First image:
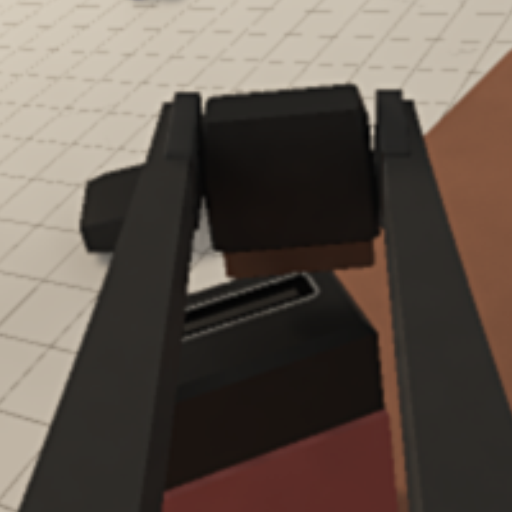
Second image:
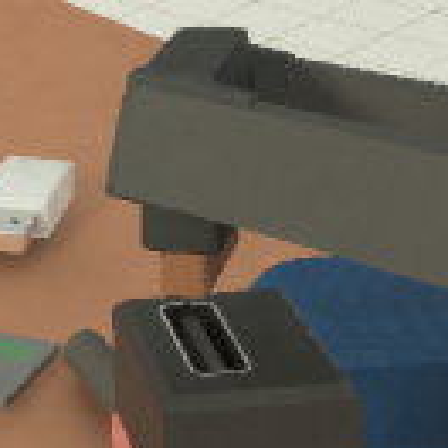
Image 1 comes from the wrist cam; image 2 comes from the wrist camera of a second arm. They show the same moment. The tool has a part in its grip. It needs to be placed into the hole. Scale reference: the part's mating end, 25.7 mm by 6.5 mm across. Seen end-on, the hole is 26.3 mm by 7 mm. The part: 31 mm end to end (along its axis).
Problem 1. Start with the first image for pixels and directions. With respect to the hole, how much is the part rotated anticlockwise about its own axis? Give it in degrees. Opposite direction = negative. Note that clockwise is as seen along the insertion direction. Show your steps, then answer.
Across its leading end, its midline runs from [226, 269] to [374, 256]
Matched to the hole, that would run from [230, 285] to [368, 241]
So it's rolled about 22° clockwise
Answer: -22
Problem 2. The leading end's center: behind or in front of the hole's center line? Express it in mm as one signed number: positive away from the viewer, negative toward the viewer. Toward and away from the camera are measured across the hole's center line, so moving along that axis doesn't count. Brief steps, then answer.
The first image: leading end at [300, 262], hole at [240, 305]
The second image: leading end at [201, 266], hole at [203, 337]
Let g be the gap along the axis, d the offset away from the first image's camera, and s the offset to the right in the first image
s ≈ 11.2 mm
In the first image it looks 5.3 mm out along the axis: 0.81 g + 0.59 d - 0.02 s = 5.3
In the second image it looks 0.0 mm across the axis (right is positive): -1.0 d + 0.08 s = 0.0
Solving: g = 6.2 mm, d = 0.9 mm
Answer: 0.9
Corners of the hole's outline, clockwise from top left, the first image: [162, 318], [303, 272], [318, 294], [172, 342]
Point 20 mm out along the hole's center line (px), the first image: [227, 205]
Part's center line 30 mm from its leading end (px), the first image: [281, 107]
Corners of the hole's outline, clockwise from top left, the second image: [160, 306], [209, 302], [250, 370], [196, 374]
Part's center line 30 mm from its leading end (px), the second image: [196, 55]
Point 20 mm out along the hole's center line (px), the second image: [200, 194]
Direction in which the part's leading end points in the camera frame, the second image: [0.07, 0.95, 0.30]
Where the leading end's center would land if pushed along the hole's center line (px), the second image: [202, 308]
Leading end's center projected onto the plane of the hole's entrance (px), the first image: [304, 293]
